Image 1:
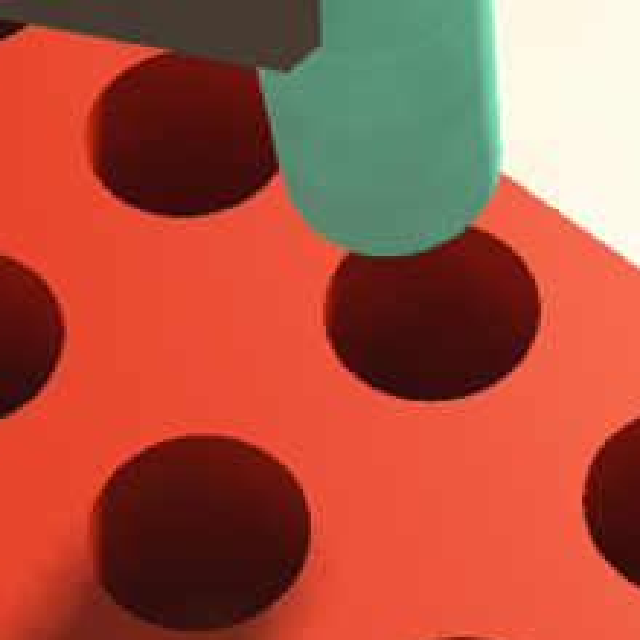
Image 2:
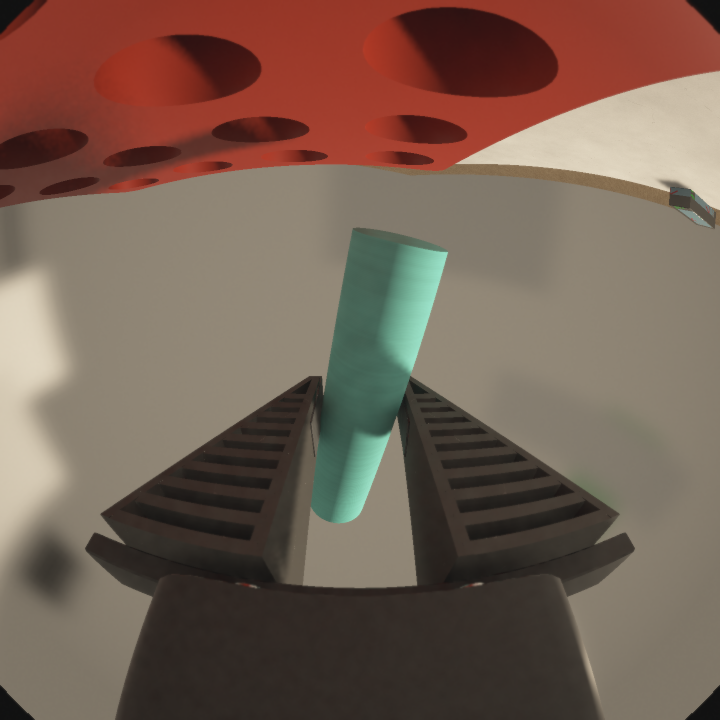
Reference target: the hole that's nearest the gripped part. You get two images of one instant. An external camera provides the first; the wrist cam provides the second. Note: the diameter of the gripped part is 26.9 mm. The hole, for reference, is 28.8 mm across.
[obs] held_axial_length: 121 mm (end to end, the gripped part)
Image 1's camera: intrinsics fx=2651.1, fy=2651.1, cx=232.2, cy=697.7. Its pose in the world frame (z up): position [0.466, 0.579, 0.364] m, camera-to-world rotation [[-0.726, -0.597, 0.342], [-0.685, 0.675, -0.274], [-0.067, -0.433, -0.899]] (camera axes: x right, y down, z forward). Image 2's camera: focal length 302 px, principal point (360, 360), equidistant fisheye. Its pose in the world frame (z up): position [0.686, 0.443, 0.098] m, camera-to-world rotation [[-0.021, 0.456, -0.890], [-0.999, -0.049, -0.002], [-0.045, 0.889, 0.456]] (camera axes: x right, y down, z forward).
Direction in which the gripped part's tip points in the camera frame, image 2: [0.19, -0.85, -0.49]
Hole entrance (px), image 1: (431, 309)
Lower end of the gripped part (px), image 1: (391, 155)
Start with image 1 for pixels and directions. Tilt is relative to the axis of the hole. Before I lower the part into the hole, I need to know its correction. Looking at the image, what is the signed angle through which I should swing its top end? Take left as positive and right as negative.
-4°
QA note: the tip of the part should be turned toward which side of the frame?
Left
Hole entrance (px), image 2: (416, 131)
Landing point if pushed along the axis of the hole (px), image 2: (407, 126)
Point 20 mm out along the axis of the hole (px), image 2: (412, 196)
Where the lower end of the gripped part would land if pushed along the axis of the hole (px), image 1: (394, 307)
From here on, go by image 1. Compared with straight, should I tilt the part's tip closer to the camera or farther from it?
Closer to the camera.
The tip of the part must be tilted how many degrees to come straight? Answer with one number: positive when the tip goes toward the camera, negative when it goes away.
+8°
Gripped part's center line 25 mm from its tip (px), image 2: (381, 319)
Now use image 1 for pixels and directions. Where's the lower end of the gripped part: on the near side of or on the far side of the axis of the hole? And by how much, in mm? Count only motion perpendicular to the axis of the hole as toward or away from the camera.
0.3 mm to the far side
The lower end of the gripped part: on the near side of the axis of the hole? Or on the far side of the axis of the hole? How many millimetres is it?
0.3 mm to the far side
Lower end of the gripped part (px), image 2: (400, 238)
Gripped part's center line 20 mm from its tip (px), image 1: (378, 69)
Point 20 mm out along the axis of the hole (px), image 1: (431, 218)
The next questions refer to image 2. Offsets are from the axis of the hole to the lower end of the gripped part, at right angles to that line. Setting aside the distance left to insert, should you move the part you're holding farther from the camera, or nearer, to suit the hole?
Farther
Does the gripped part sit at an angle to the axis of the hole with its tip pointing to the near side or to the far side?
Near side
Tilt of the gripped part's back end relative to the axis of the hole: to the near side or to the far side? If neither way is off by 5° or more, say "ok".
ok
